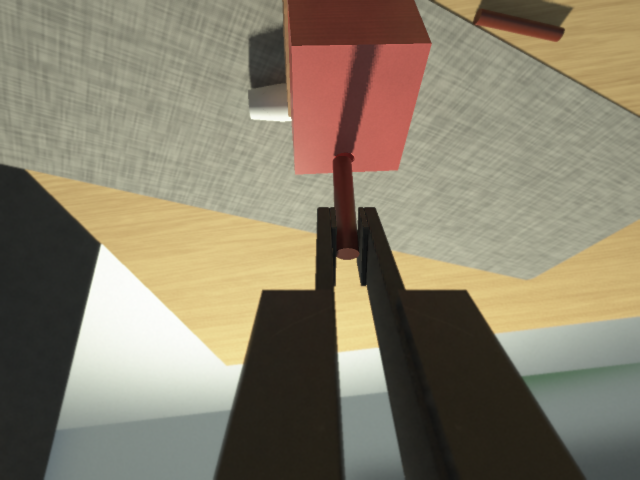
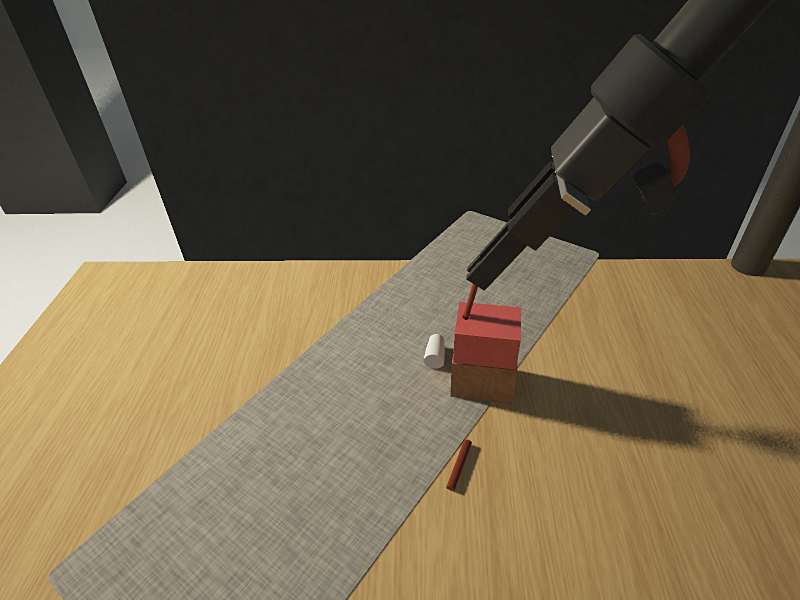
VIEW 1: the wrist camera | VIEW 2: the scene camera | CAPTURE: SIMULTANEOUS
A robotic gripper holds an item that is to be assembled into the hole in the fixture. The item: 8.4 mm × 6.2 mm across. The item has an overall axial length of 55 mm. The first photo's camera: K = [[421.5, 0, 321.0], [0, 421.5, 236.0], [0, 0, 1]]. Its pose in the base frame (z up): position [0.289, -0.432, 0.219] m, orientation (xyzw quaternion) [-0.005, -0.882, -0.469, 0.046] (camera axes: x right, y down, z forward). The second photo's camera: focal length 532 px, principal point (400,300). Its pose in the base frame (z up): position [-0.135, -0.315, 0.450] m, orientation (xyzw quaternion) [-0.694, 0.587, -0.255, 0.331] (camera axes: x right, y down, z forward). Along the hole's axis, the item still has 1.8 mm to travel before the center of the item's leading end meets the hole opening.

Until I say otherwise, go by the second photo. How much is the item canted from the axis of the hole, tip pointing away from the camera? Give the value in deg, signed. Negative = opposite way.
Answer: -5

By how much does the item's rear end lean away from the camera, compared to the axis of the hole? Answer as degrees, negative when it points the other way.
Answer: 5

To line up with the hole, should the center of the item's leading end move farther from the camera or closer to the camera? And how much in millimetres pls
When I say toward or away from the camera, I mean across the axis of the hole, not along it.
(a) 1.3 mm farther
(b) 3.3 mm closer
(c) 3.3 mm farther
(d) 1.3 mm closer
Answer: d

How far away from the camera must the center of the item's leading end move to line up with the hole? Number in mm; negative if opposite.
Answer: -1.3

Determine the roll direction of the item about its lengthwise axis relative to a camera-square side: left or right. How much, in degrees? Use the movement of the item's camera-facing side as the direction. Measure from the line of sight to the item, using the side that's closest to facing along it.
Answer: Hard to tell from this view: probably between 1° left and 40° right. I'd look again from closer, or from another side.

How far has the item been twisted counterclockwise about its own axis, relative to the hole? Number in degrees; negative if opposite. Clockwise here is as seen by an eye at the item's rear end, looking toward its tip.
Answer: 1

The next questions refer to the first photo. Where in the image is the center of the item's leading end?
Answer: (342,161)

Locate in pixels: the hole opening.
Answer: (344,158)

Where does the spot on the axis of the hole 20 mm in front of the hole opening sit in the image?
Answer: (349,193)

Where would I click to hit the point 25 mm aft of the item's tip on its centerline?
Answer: (344,198)

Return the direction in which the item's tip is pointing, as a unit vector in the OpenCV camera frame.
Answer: [0.00, -0.72, 0.70]

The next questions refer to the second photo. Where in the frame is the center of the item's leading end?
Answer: (466,314)

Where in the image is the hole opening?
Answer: (466,316)

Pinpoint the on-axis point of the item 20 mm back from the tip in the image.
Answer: (471,298)

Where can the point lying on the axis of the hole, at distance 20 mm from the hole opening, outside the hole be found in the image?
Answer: (467,301)

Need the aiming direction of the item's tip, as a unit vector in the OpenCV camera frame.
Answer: [-0.16, 0.78, 0.60]

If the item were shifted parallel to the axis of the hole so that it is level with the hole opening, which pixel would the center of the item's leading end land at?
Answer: (466,315)

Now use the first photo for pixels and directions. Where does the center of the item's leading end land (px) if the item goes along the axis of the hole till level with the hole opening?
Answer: (341,158)

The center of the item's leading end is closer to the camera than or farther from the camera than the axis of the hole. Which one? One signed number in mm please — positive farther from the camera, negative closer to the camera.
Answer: -0.2
